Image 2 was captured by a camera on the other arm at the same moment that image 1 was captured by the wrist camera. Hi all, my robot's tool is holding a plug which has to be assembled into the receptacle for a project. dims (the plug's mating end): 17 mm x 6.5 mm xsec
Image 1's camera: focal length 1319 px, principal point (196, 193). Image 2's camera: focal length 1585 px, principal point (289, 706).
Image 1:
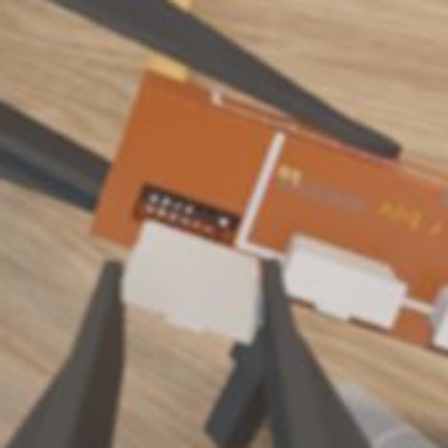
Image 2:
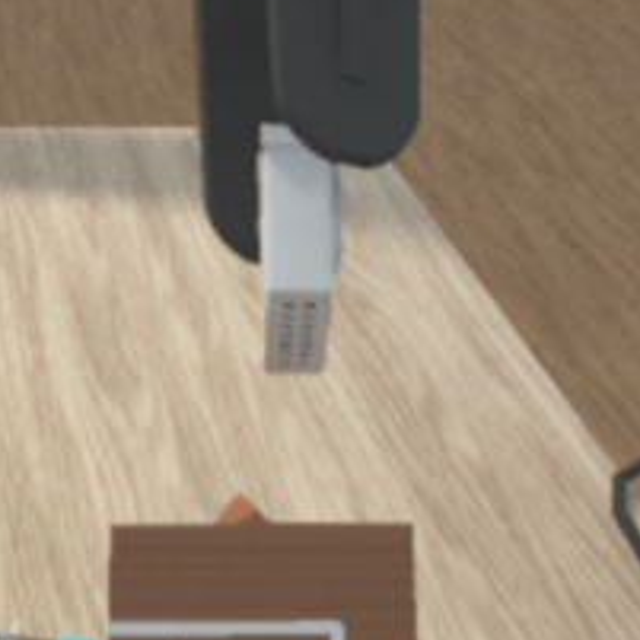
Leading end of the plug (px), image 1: (194, 259)
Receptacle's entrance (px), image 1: (186, 218)
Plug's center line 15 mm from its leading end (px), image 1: (193, 291)
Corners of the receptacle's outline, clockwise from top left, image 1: (143, 181), (244, 216), (230, 254), (129, 219)
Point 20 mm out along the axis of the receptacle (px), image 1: (184, 251)
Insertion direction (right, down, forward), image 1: [0.01, -0.23, 0.97]
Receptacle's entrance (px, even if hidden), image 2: (311, 577)
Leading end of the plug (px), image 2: (296, 335)
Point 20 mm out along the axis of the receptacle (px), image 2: (307, 385)
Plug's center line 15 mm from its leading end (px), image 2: (294, 202)
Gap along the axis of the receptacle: 0.0261 m
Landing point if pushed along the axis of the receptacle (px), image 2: (302, 582)
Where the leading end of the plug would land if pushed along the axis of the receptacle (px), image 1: (196, 215)
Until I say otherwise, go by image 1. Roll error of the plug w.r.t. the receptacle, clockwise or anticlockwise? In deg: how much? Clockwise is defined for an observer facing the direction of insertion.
0°
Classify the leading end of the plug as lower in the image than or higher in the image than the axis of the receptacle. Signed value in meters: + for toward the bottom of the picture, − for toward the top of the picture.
-0.0004
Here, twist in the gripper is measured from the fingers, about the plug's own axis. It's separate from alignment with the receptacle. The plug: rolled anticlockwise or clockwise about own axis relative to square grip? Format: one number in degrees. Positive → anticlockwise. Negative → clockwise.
-21
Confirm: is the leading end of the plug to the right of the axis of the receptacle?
Yes
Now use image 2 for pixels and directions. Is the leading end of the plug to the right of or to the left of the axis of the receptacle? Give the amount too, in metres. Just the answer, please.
Left, 0.0010 m
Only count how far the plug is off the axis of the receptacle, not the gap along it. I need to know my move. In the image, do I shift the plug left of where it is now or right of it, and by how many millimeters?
Right of it, 1.0 mm
